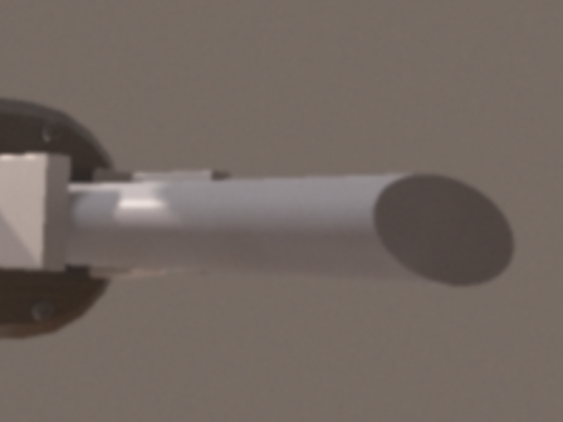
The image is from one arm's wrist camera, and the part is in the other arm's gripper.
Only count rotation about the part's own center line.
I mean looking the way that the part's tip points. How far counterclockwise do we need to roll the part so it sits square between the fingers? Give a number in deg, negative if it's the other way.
-8

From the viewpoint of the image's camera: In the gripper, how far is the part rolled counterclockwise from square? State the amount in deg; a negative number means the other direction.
-8

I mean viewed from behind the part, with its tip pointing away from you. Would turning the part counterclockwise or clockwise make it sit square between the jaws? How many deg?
Clockwise, 8°
